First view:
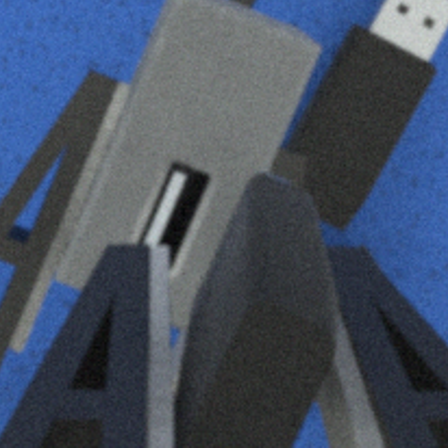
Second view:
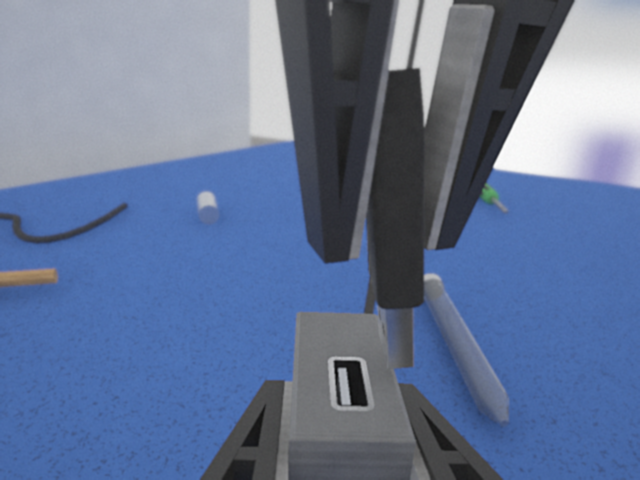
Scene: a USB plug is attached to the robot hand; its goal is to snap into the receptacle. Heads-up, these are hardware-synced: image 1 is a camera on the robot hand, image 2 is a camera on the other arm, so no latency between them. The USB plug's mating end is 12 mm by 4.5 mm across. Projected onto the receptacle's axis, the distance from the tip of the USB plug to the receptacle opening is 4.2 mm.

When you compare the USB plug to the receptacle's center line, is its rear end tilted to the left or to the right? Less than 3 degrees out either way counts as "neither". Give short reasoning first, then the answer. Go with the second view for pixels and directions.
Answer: Tip at (395, 348)
30 mm back along its center line: (391, 180)
If it were straight, that would be at (416, 180)
The difference has a component of 24.9 px to the left
At about 6.61 px/mm, that's 24.9 / 6.61 = 3.8 mm
Its rear end leans asin(3.8 / 30) = 7° that way, so its tip points to the right
So: Left

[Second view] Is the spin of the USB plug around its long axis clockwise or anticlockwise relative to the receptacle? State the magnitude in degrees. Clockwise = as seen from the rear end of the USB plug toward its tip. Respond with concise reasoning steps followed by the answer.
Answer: Across its tip, its midline runs from (382, 349) to (408, 347)
Matched to the receptacle, that would run from (382, 349) to (407, 347)
So it's rolled about 2° clockwise
So: 2 degrees clockwise

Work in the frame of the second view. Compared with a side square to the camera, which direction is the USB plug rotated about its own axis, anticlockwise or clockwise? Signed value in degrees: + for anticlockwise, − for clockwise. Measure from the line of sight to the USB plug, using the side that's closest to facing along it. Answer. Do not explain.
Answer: +8

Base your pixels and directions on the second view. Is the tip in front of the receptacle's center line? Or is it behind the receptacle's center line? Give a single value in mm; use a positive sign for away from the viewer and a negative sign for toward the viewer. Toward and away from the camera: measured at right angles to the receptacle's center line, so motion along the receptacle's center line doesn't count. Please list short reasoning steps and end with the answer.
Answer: The second view: tip at (395, 348), receptacle at (349, 381)
The first view: tip at (253, 222), receptacle at (171, 216)
Let g be the gap along the axis, d the offset away from the second view's camera, and s the offset to the right in the second view
s ≈ 7.2 mm
In the second view it looks 6.4 mm out along the axis: 0.8 g + 0.6 d - 0.03 s = 6.4
In the first view it looks 1.5 mm out along the axis: 0.32 g - 0.74 d + 0.6 s = 1.5
Solving: g = 4.1 mm, d = 5.6 mm
So: +5.6

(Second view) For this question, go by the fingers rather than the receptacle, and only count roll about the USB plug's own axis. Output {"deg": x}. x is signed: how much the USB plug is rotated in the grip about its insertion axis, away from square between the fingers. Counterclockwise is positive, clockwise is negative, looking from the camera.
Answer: {"deg": -23}

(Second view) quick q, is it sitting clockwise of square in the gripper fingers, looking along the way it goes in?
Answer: yes

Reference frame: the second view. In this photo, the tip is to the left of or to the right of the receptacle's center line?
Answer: Right

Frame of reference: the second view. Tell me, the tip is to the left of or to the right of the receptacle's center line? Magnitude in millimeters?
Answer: 7.2 mm right
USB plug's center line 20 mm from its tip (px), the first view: (252, 282)
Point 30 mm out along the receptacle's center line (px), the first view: (181, 330)
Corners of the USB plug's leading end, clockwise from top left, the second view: (378, 331), (402, 330), (414, 368), (387, 370)
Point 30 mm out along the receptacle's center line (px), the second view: (364, 211)
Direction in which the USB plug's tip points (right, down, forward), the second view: [0.08, 0.94, 0.34]
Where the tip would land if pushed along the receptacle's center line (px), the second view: (392, 368)
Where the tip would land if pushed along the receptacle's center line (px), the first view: (249, 210)
